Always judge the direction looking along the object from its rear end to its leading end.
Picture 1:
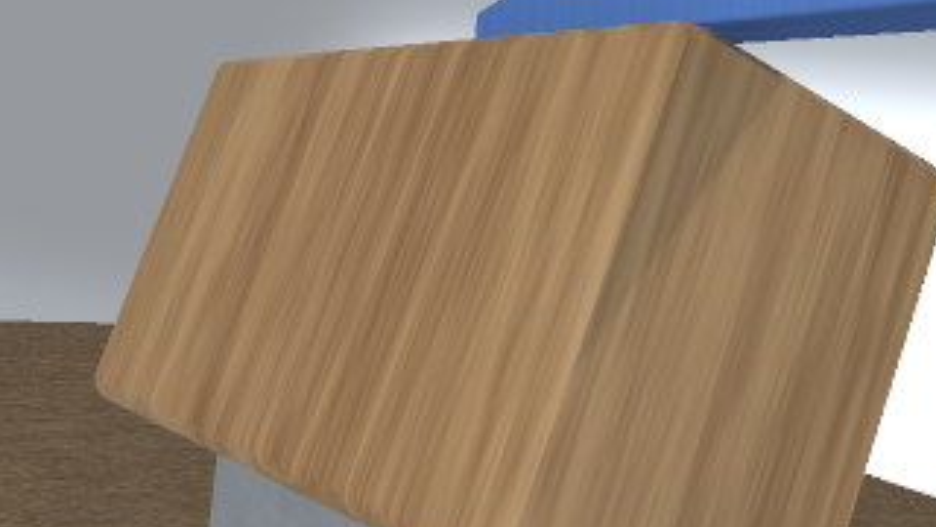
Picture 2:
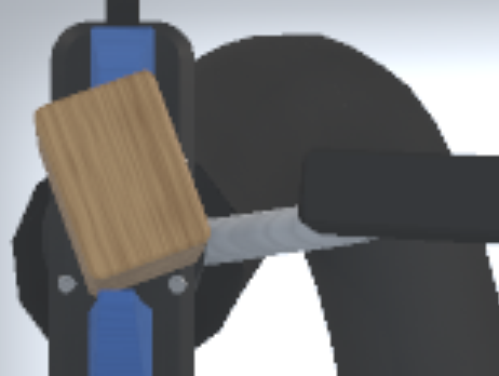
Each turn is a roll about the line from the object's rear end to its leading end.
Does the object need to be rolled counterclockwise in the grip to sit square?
Yes
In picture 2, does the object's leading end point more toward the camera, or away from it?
Toward
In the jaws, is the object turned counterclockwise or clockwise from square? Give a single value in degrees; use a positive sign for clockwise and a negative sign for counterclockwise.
20.0
